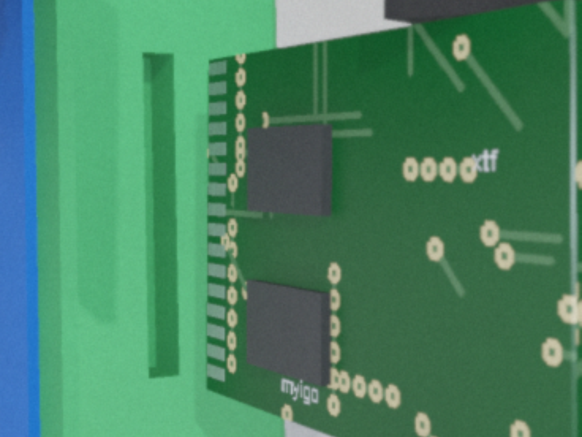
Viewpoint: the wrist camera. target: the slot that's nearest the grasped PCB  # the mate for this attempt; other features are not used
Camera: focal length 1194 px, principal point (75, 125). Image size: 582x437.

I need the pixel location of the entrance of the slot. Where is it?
(161, 214)
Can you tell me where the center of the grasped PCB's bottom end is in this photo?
(213, 223)
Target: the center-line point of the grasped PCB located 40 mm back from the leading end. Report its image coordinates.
(484, 250)
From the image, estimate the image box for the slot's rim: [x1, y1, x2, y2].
[142, 52, 179, 378]
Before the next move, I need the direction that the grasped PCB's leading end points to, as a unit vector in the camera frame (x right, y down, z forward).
[-0.36, 0.03, 0.93]
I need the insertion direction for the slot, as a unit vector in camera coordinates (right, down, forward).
[-0.36, 0.03, 0.93]
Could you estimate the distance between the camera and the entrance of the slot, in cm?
13.0 cm
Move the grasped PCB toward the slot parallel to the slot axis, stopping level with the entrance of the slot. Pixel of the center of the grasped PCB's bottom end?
(169, 219)
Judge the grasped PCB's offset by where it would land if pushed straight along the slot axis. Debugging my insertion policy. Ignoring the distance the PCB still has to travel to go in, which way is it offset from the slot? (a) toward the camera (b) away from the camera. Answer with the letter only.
b
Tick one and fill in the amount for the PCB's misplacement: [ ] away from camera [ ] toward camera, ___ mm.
Away from camera, 1.0 mm
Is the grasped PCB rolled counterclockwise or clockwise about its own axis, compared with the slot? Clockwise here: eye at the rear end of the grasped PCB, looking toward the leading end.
Clockwise
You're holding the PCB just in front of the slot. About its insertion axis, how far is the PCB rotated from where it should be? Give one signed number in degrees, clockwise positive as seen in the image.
+1.7°
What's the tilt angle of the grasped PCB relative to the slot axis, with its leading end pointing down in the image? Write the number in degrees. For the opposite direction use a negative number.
0.0
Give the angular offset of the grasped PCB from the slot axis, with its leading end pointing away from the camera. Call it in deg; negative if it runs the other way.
0.0
